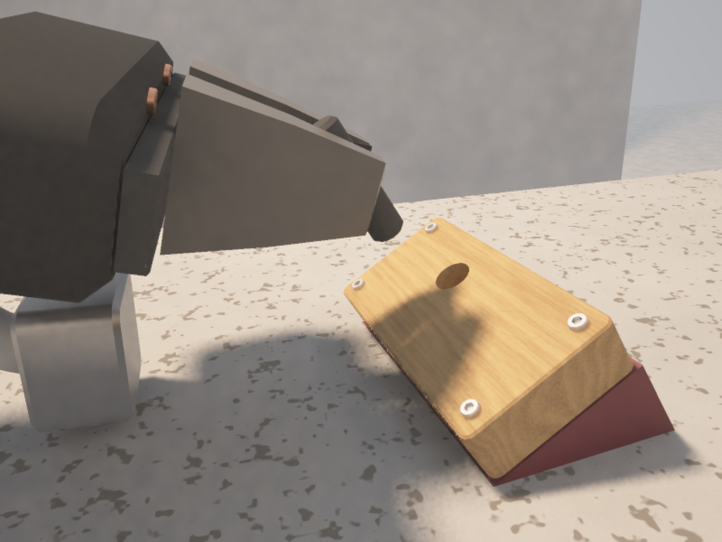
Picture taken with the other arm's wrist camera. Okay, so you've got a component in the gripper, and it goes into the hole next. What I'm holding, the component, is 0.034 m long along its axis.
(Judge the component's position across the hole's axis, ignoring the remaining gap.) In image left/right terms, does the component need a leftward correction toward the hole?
No
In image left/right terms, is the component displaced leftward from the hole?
Yes
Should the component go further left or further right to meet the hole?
right
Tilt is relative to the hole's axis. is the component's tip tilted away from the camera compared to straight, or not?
no
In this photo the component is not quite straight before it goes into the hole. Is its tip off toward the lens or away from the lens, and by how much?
Toward the lens, 4°
